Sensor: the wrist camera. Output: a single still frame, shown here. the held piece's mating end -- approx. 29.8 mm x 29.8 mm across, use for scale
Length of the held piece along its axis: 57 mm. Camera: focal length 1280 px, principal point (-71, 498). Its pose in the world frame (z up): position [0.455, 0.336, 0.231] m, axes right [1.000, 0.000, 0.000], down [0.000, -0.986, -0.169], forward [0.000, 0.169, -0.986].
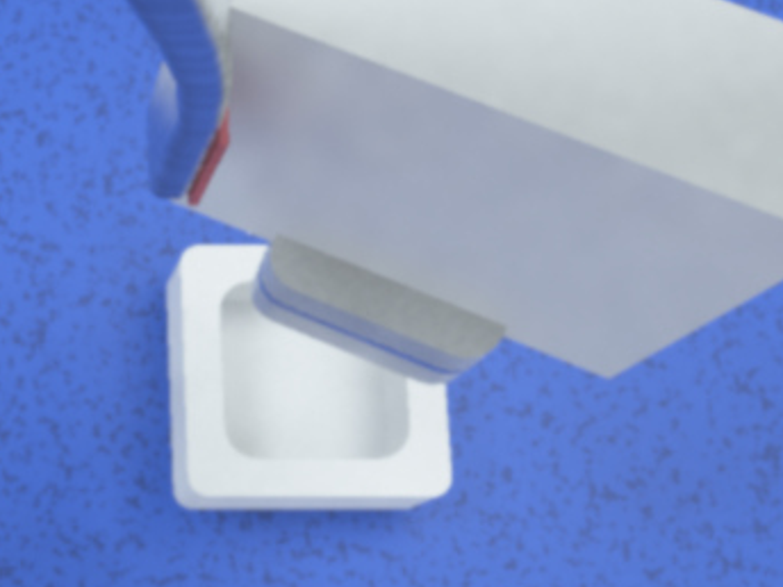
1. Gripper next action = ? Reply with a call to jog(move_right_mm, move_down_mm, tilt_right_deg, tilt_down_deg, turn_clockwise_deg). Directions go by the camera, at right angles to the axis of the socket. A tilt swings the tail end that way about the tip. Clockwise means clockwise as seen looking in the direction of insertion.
jog(6.2, 0.8, 3, 0, -25)

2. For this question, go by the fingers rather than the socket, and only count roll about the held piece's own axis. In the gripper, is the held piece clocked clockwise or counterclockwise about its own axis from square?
clockwise

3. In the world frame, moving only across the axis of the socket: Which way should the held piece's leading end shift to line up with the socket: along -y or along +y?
-y

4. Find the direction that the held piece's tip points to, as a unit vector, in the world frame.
[0.06, 0.00, -1.00]

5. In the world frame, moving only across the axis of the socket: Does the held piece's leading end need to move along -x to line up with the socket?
no

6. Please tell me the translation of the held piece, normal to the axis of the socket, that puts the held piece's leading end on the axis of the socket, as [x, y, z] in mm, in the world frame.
[6.2, -0.8, 0.0]
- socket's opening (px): (314, 368)
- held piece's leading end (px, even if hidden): (383, 257)
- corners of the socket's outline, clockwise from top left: (218, 280), (400, 280), (412, 459), (225, 459)
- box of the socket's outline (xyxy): [218, 280, 412, 459]
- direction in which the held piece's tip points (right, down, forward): [0.06, 0.17, 0.98]
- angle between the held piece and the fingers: 3°

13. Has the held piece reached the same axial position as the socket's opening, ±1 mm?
no
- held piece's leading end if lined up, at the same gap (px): (430, 263)
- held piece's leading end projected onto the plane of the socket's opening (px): (278, 364)
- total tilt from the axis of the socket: 3°
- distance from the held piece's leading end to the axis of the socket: 6 mm
